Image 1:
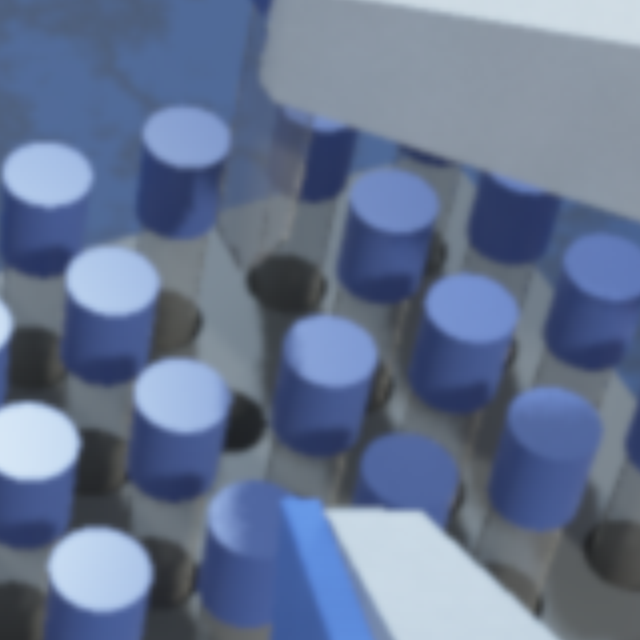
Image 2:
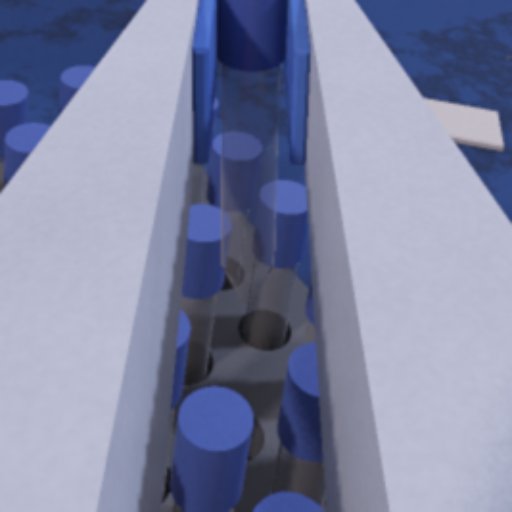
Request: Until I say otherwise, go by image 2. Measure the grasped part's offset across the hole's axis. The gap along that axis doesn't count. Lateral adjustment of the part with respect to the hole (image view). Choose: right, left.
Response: Right
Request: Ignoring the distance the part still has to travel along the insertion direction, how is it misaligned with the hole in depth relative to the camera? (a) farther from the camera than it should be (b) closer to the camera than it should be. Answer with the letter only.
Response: a
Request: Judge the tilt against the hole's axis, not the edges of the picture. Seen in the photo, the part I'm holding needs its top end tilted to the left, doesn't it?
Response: No
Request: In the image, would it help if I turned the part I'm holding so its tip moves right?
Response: No
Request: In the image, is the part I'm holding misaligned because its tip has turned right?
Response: Yes
